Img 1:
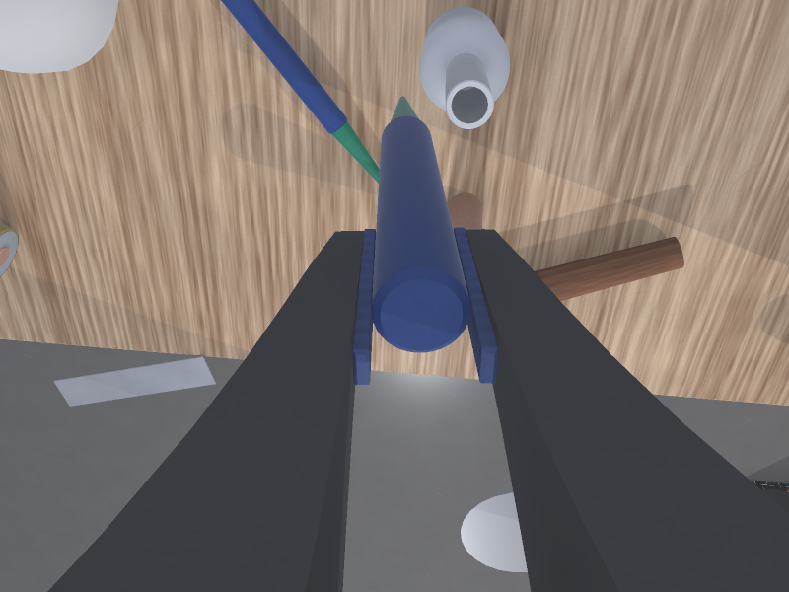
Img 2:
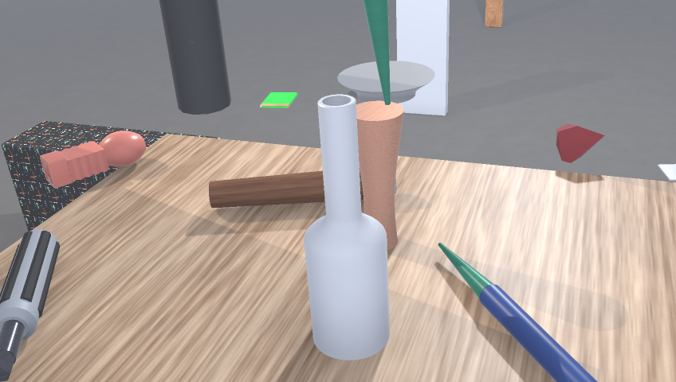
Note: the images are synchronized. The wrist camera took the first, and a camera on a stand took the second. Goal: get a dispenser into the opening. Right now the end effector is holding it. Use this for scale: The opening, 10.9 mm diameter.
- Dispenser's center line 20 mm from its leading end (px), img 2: (381, 50)
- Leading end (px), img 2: (387, 104)
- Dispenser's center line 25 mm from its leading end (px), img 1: (404, 118)
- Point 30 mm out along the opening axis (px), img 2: (331, 20)
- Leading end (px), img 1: (402, 99)
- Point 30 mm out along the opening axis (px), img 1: (473, 132)
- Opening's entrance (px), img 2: (336, 100)
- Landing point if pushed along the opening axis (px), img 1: (402, 99)
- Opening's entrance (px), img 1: (469, 105)
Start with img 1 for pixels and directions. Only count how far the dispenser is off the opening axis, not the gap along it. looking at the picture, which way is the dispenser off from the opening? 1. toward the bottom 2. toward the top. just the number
2
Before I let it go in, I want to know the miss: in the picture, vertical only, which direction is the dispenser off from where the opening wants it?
Up
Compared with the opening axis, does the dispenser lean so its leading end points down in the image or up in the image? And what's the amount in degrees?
2° down
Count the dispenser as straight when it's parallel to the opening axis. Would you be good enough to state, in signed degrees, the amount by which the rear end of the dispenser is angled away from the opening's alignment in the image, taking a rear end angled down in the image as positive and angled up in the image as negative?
-2°
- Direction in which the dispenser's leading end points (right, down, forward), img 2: [0.14, 0.87, 0.47]
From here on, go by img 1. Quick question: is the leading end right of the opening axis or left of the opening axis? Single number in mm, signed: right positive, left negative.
-19.9
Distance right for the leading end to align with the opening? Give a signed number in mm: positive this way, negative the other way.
19.9
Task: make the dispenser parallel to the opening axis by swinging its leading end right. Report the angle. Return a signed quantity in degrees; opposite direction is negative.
5
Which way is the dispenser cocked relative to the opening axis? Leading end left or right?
Left
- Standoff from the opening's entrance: 0.2 mm
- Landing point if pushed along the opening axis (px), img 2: (387, 104)
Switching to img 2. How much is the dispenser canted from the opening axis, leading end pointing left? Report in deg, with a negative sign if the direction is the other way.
-5
